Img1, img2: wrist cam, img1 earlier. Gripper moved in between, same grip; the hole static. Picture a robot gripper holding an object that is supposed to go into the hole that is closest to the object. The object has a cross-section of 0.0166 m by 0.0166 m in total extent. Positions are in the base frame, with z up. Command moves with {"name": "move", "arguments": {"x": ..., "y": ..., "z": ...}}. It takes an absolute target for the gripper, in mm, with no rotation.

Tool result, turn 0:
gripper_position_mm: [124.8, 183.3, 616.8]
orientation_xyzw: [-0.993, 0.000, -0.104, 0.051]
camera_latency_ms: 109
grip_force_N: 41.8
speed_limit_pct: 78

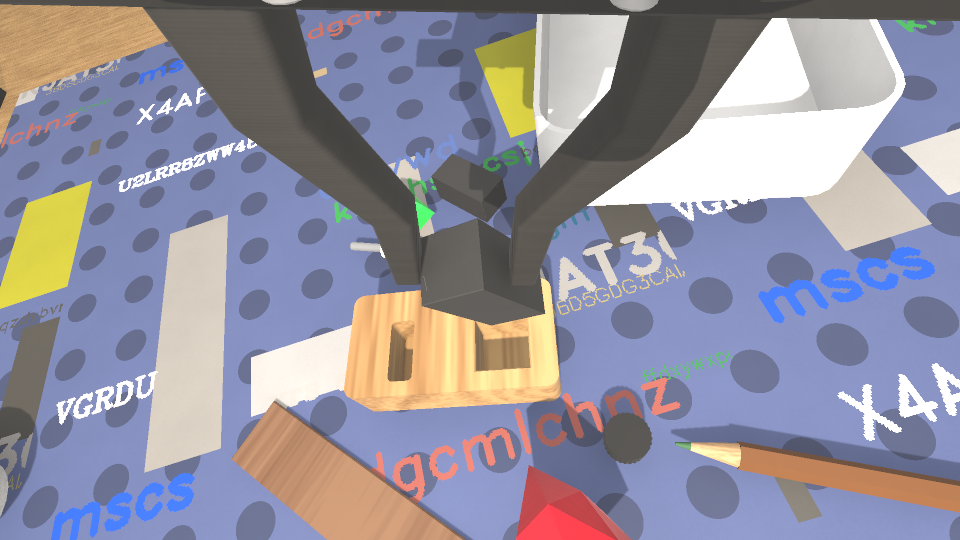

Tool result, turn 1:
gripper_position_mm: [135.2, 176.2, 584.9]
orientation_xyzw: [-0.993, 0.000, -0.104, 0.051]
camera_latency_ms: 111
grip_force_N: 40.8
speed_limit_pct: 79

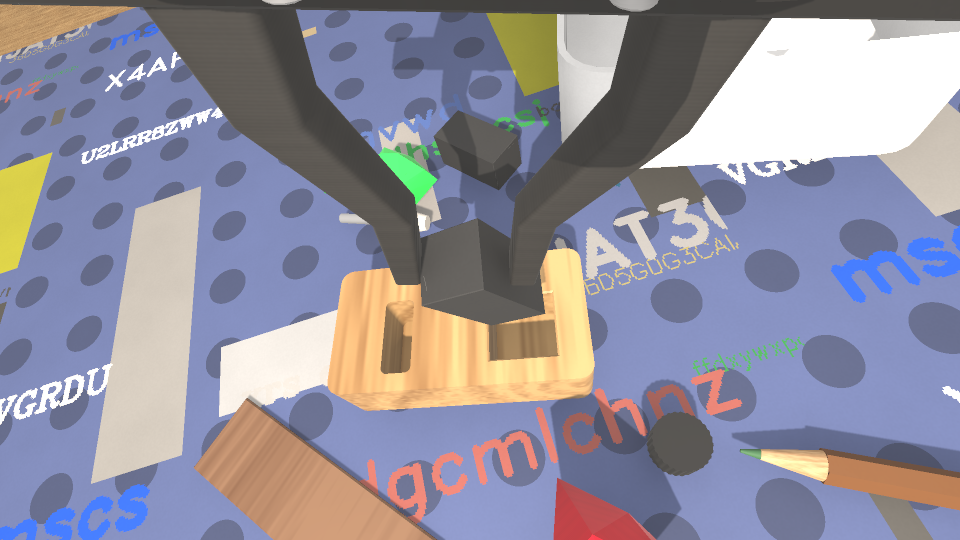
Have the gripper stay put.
{"name": "move", "arguments": {"x": 135.2, "y": 176.2, "z": 584.9}}
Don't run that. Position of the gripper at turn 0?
[124.8, 183.3, 616.8]
